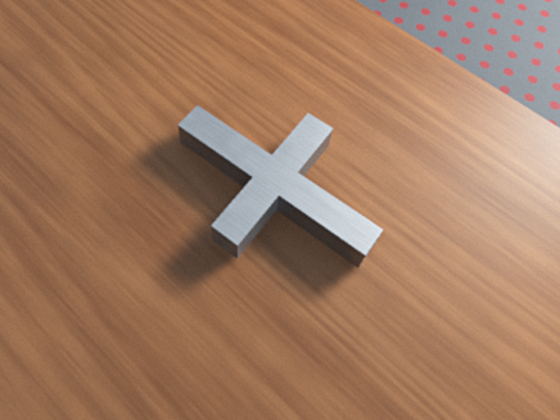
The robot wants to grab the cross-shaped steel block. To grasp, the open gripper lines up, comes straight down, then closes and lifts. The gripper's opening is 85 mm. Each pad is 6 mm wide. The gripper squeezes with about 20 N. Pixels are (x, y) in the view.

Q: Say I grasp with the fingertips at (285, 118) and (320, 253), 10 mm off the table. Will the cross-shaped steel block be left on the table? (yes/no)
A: yes
